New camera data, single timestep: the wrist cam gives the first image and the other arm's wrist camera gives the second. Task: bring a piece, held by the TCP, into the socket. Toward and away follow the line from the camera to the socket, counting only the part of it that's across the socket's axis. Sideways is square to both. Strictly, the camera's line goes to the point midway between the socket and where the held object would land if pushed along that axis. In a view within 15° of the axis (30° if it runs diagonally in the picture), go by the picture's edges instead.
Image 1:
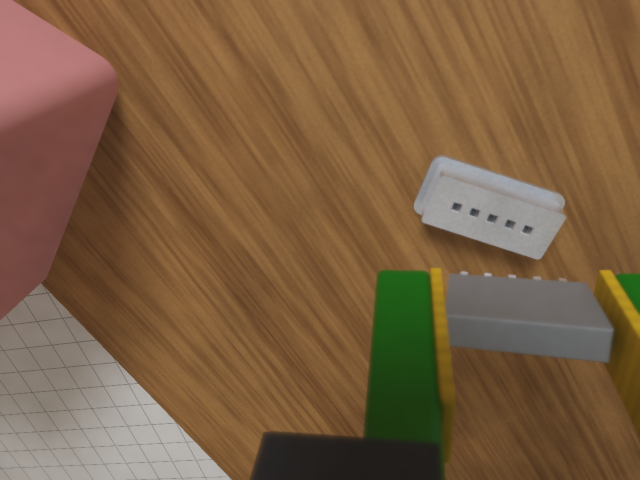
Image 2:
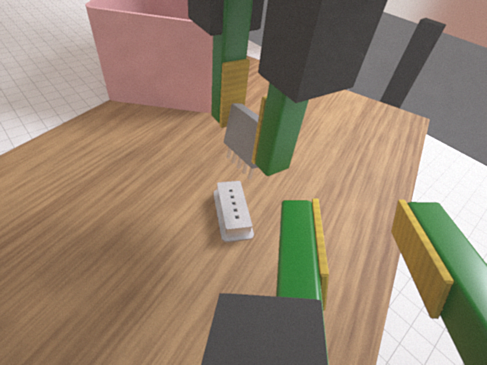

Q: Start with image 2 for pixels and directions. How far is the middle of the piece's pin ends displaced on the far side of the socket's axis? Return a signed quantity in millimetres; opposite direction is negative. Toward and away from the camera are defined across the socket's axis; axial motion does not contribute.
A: 0.0
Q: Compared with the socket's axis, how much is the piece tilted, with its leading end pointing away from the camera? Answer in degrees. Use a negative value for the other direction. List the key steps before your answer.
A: Leading end at (238, 167)
20 mm back along its center line: (247, 132)
If it were straight, that would be at (242, 136)
The difference has a component of 6.0 px away from the camera
At about 1.27 px/mm, that's 6.0 / 1.27 = 4.7 mm
Its tail end leans asin(4.7 / 20) = 14° that way, so its leading end points towards the camera
So: -14
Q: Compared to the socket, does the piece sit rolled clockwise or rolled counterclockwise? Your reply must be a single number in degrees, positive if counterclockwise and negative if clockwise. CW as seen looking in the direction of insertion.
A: 20
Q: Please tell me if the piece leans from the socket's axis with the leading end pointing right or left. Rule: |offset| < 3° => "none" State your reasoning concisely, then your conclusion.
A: Leading end at (238, 167)
20 mm back along its center line: (247, 132)
If it were straight, that would be at (242, 136)
The difference has a component of 4.7 px right
At about 2.11 px/mm, that's 4.7 / 2.11 = 2.2 mm
Its tail end leans asin(2.2 / 20) = 6° that way, so its leading end points left
So: Left
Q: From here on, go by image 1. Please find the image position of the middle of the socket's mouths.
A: (492, 219)
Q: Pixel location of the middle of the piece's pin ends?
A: (511, 278)
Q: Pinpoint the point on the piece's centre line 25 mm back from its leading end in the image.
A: (521, 327)
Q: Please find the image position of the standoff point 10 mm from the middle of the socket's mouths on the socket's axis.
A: (498, 237)
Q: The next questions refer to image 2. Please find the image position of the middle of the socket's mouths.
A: (233, 203)
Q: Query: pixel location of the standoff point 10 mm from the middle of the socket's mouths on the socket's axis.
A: (235, 191)
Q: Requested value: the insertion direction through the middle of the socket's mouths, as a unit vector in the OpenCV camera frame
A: [-0.10, 0.69, 0.72]
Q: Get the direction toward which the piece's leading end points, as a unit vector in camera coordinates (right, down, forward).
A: [-0.23, 0.82, 0.53]
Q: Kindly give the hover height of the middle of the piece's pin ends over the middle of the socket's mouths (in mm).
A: 28.7 mm
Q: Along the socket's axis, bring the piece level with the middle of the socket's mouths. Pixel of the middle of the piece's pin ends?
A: (233, 203)
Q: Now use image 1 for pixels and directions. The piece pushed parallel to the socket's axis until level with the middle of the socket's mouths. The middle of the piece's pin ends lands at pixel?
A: (492, 218)
